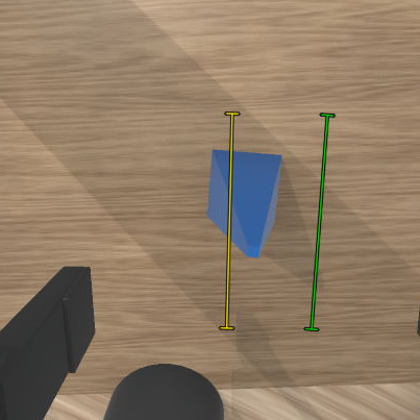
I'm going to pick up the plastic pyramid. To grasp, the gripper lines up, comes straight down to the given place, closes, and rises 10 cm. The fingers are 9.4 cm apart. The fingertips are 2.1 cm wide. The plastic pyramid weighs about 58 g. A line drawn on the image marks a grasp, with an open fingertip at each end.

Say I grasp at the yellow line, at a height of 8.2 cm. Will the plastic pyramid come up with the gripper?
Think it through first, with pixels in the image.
Open fingertips: (226, 328) and (232, 113)
Way in: clear.
The fingers overlap it by 2.1 cm from their tips.
Width at the pads: 1.1 cm
Once gripped, the pads press on it about 10° from head-on.
Weight: about 58 g
Center of mass: (245, 199), 0.3 cm horizontally from the middle of where it's gripped
The pads can hold that.
Answer: Yes
